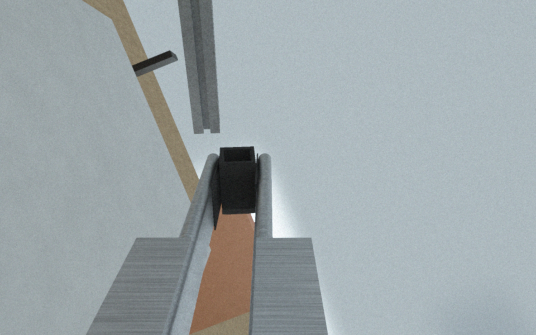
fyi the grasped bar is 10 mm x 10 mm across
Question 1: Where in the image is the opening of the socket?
[237, 154]
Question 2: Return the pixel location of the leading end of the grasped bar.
[207, 125]
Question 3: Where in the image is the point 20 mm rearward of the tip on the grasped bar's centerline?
[203, 80]
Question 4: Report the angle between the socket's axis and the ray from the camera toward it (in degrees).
63
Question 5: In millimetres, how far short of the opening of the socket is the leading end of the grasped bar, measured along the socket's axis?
12.7 mm
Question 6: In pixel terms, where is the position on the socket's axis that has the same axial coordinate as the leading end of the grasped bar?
[236, 125]
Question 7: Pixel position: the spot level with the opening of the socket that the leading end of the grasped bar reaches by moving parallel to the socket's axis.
[209, 154]
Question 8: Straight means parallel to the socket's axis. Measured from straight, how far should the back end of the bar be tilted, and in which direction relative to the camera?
14°, away from the camera
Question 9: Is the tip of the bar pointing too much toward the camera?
No
